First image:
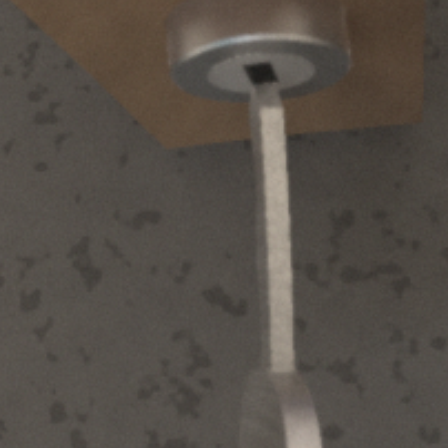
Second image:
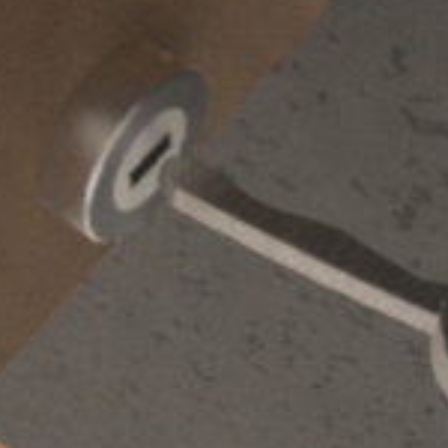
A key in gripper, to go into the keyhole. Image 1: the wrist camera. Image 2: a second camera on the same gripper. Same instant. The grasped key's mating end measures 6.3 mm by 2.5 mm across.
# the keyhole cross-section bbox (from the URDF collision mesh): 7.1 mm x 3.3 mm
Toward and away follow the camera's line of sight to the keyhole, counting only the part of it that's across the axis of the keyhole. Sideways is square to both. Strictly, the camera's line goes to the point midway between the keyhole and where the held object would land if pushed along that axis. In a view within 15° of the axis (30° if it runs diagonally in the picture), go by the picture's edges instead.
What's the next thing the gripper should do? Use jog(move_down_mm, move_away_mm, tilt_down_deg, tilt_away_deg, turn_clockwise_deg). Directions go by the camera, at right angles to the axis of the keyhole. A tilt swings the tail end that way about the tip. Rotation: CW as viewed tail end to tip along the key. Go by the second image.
jog(0.0, 0.1, 5, -5, -22)
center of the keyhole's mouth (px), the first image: (261, 73)
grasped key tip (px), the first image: (263, 87)
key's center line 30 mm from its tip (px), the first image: (275, 353)
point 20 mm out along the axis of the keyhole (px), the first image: (276, 245)
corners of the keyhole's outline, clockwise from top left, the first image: (241, 64), (270, 61), (279, 82), (252, 85)
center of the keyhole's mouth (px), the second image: (150, 159)
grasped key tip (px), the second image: (163, 168)
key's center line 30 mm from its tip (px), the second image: (428, 300)
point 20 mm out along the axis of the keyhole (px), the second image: (311, 261)
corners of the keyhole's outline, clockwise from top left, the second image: (170, 128), (171, 146), (130, 190), (128, 173)
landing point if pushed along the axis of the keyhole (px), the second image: (150, 159)
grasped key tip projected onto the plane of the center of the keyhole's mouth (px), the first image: (261, 73)
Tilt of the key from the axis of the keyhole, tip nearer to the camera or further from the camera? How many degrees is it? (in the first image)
nearer, 7°
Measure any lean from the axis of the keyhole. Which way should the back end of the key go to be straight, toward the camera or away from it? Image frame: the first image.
Toward the camera, by 7°.
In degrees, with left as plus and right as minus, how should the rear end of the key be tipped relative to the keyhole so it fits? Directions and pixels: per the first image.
-2°
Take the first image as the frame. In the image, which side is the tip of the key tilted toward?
Right
